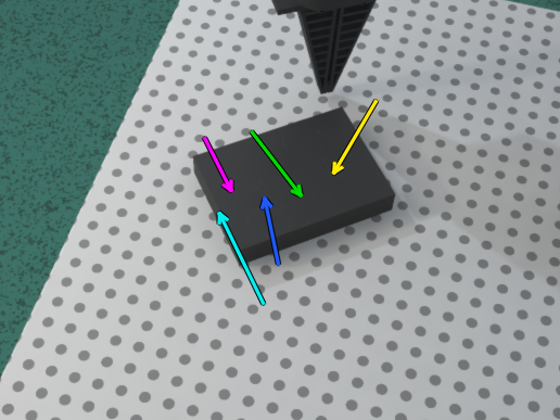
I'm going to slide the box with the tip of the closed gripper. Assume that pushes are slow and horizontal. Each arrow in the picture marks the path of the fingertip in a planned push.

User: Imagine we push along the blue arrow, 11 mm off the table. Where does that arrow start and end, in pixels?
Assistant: From (278, 263) to (264, 198)

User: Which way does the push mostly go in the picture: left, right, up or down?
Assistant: up

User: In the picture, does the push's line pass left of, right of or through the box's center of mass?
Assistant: Left of it

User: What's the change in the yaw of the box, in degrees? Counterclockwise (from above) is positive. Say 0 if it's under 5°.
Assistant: -21
